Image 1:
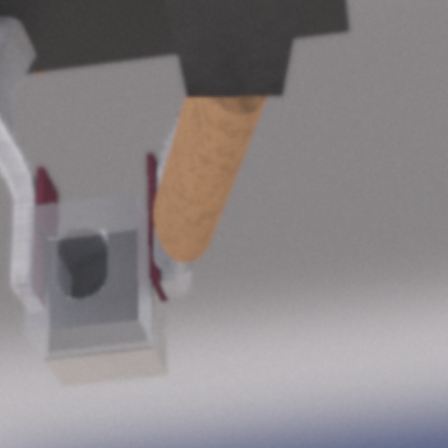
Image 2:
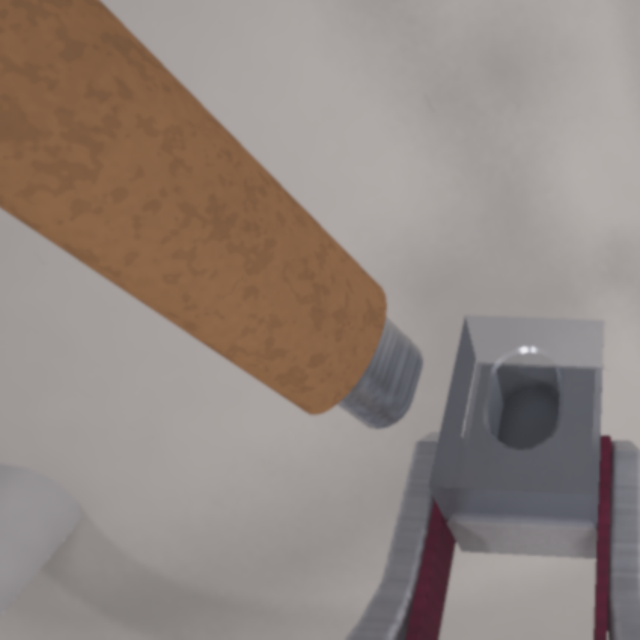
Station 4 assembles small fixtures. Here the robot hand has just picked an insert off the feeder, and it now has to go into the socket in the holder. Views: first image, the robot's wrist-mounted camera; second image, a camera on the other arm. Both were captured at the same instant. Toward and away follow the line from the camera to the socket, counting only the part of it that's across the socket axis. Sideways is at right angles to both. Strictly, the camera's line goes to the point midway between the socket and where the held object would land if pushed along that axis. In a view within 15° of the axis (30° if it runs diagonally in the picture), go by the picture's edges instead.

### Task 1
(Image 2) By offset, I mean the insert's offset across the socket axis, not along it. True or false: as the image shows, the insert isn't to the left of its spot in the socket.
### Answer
False
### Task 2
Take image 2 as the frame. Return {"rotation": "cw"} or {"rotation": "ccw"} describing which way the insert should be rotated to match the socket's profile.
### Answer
{"rotation": "ccw"}
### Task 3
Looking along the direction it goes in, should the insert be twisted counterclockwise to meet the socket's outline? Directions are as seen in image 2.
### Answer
Yes.
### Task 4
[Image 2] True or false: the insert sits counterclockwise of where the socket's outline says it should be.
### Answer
False.
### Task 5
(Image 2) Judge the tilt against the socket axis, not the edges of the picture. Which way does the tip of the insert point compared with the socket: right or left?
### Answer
Right
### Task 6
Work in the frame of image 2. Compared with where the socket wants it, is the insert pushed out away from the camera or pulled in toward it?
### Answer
Pushed out
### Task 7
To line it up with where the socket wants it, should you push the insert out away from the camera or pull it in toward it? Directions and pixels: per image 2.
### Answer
Pull in
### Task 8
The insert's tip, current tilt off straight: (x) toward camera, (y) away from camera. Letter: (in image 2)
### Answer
x
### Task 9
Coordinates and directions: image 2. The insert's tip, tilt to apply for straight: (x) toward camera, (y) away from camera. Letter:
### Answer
y
